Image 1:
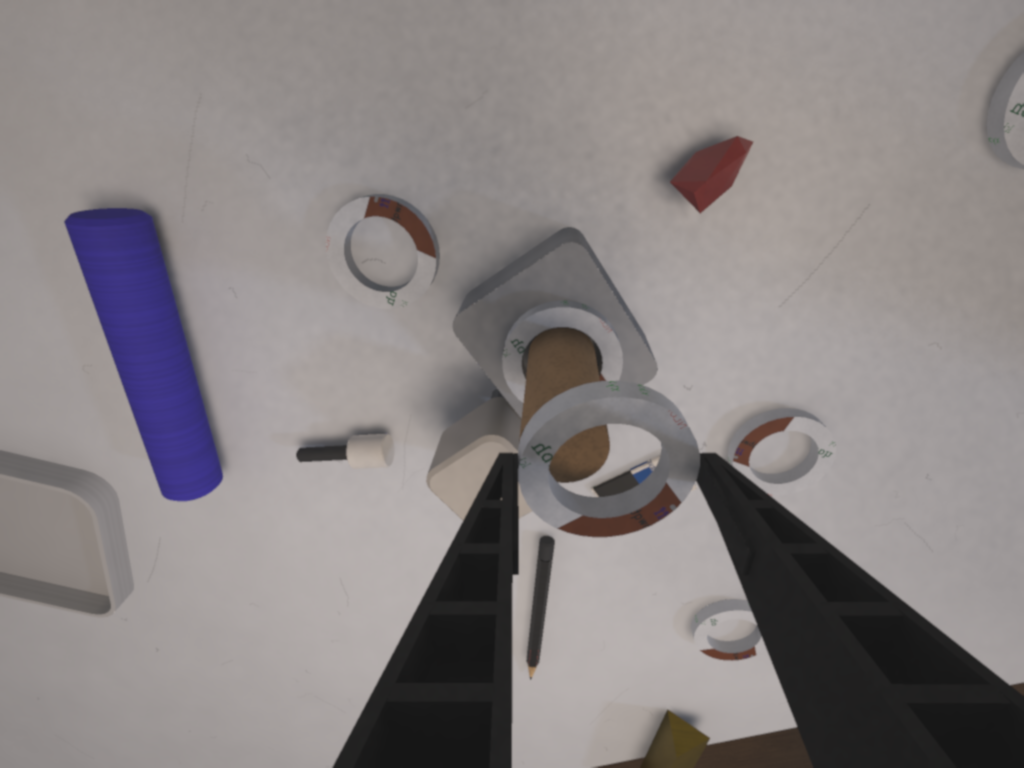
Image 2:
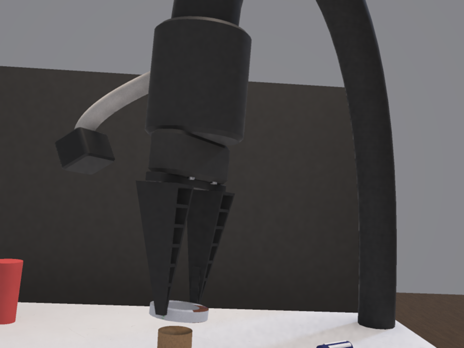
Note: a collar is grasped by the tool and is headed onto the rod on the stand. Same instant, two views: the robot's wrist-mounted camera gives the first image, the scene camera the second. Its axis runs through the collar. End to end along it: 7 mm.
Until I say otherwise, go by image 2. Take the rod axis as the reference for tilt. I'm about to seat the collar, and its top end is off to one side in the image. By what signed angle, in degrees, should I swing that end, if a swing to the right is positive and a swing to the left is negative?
-4.6°

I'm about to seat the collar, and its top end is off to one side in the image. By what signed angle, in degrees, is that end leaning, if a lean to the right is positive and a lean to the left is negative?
4.6°

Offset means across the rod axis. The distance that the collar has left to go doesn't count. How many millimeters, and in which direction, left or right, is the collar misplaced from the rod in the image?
1.6 mm, right

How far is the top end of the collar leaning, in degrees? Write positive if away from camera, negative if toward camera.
+3.1°

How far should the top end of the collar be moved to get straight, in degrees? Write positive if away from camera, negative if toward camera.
-3.1°

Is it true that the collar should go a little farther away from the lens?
No
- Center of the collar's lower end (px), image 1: (603, 454)
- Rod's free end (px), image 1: (564, 447)
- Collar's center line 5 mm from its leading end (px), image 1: (606, 467)
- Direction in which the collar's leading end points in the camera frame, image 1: [-0.01, -0.51, 0.86]
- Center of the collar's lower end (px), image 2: (178, 316)
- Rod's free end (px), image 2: (175, 330)
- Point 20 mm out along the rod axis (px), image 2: (176, 300)
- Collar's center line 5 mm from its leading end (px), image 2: (179, 308)
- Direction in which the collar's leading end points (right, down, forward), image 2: [-0.12, 0.99, -0.08]
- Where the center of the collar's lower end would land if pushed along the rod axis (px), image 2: (177, 326)
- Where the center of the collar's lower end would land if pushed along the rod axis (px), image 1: (600, 437)
